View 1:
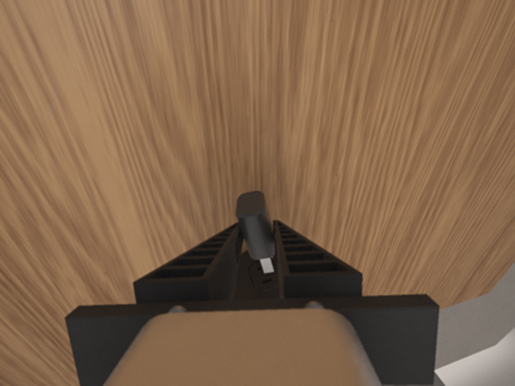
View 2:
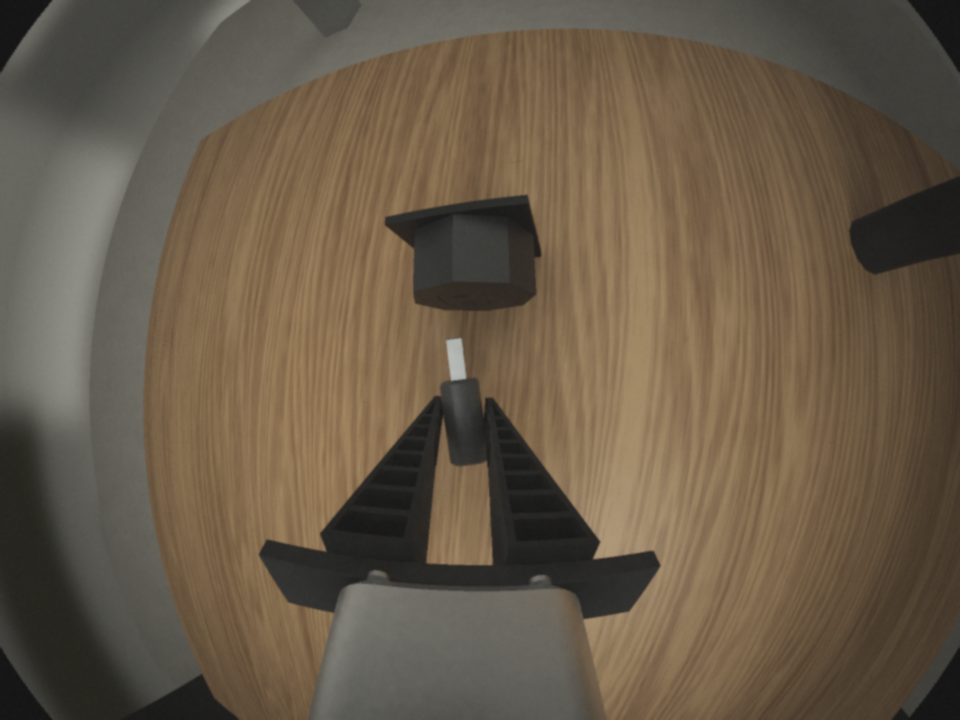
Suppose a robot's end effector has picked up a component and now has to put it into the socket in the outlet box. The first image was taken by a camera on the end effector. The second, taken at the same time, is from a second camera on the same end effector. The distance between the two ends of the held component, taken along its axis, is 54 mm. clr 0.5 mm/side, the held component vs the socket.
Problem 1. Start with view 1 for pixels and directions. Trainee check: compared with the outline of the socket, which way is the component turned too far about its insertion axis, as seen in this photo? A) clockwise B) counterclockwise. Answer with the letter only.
A
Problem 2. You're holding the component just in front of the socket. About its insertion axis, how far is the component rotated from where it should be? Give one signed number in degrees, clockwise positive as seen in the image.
+16°
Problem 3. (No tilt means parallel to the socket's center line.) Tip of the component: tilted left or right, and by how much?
Right by 6°
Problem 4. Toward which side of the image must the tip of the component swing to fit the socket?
Left
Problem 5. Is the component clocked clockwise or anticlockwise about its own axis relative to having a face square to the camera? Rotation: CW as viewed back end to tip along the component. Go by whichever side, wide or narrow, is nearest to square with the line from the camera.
Clockwise
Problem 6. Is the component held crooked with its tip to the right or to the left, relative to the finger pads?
Right
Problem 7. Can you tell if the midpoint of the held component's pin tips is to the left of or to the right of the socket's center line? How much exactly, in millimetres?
Right, 4.0 mm
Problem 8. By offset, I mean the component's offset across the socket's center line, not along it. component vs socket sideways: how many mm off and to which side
4.0 mm, right
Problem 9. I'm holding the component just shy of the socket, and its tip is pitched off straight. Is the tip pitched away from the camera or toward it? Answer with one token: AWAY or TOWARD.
TOWARD
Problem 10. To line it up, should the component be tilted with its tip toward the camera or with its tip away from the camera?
Tilt it 3° with its tip away from the camera.
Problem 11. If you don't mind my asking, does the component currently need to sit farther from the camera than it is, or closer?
farther
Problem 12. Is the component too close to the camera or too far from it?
Too close
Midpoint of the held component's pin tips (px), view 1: [268, 264]
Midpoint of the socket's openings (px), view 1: [264, 274]
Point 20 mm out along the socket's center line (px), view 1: [261, 256]
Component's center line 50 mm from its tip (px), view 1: [251, 206]
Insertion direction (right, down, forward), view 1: [0.12, 0.80, 0.58]
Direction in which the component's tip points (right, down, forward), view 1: [0.23, 0.82, 0.53]
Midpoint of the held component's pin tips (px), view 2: [454, 339]
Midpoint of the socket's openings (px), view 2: [464, 299]
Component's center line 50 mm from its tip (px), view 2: [468, 450]
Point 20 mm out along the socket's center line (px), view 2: [464, 341]
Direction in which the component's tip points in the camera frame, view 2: [-0.12, -0.99, 0.01]
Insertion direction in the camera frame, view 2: [-0.01, -1.00, 0.07]
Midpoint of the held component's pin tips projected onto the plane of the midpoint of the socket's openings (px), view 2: [454, 296]
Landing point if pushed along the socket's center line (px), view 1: [271, 281]
